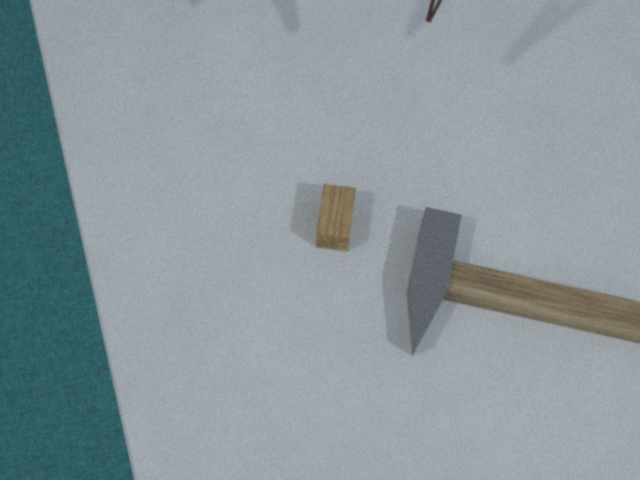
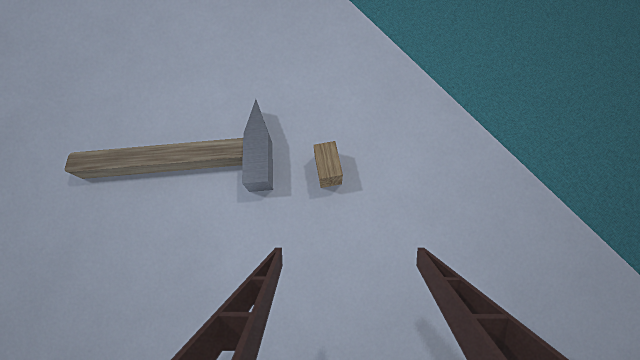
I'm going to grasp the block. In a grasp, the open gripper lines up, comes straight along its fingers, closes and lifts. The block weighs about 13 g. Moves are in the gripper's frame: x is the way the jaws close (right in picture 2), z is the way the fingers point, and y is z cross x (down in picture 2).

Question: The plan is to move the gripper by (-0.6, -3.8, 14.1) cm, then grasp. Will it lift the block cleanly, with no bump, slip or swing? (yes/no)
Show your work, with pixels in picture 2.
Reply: Open fingertips: (297, 149) and (367, 148)
Their height above the table: 2.7 cm
Way in: clear.
The fingers overlap it by 0.2 cm from their tips.
Width at the pads: 2.2 cm
Once gripped, the pads press on it about 5° from head-on.
Weight: about 13 g
Center of mass: (327, 164)
The pads can hold that.
Answer: yes

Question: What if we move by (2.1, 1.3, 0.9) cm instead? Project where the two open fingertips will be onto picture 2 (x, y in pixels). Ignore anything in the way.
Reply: (324, 269) and (449, 270)

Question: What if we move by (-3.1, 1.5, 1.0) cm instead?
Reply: (231, 271) and (353, 271)

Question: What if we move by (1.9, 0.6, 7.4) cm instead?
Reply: (322, 215) and (411, 214)

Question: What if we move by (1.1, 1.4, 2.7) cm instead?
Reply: (308, 254) and (420, 254)

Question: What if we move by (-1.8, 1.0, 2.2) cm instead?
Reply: (259, 252) and (373, 252)

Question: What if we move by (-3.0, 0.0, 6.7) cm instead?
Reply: (257, 211) and (348, 211)

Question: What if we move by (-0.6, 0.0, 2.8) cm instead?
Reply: (280, 233) and (393, 233)

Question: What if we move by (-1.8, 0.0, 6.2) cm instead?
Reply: (272, 214) and (366, 213)
